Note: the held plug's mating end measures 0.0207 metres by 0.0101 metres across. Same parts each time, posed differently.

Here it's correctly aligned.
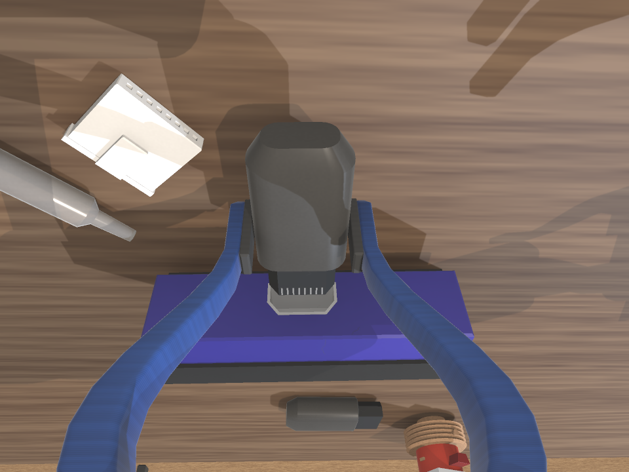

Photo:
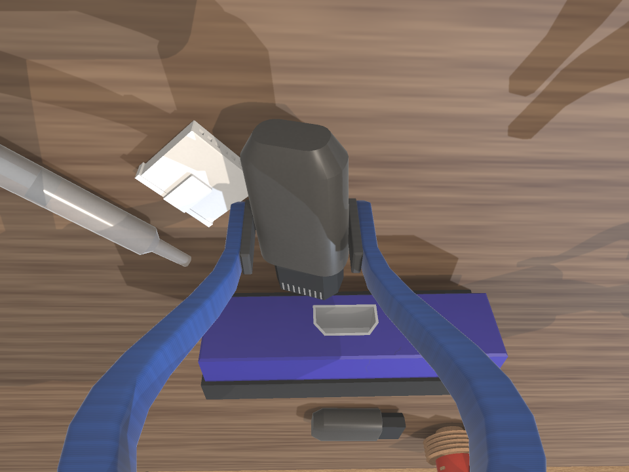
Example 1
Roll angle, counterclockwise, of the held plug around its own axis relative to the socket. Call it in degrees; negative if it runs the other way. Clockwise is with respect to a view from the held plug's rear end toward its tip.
-21.1

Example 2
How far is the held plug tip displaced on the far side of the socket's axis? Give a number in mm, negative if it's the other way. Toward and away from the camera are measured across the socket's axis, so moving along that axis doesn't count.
-2

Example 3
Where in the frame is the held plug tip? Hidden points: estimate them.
(307, 282)

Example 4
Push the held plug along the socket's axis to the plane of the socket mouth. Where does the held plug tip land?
(307, 322)
